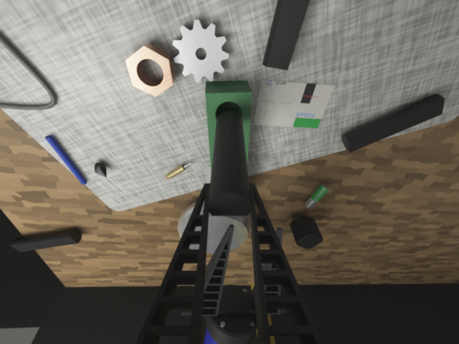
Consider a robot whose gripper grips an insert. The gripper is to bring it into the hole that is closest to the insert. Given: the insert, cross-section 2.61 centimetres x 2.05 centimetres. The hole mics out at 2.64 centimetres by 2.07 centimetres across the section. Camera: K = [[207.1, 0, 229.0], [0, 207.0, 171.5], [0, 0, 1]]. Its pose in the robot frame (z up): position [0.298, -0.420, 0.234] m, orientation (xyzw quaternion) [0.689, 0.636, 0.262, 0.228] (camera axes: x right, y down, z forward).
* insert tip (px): (229, 123)
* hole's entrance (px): (228, 114)
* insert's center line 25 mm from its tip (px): (229, 136)
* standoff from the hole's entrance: 12.0 mm
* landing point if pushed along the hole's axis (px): (228, 117)
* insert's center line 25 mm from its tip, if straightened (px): (231, 136)
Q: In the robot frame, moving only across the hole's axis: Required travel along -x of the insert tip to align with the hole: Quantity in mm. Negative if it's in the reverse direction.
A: 3.7
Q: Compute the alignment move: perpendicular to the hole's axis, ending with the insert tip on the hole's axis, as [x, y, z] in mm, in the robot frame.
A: [-3.7, 0.3, 0.0]
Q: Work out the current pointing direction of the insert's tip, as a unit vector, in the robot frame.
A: [0.00, 0.07, -1.00]
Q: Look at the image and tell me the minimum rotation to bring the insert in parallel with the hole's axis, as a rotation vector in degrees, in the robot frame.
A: [-4, 0, 0]
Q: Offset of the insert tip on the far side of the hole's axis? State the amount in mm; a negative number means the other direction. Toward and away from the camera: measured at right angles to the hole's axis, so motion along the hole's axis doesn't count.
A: 3.7
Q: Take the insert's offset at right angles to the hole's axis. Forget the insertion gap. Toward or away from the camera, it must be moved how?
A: Toward the camera
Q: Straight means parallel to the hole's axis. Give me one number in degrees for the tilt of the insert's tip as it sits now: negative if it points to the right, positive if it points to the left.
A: -4°
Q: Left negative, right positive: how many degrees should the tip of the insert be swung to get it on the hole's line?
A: -4°
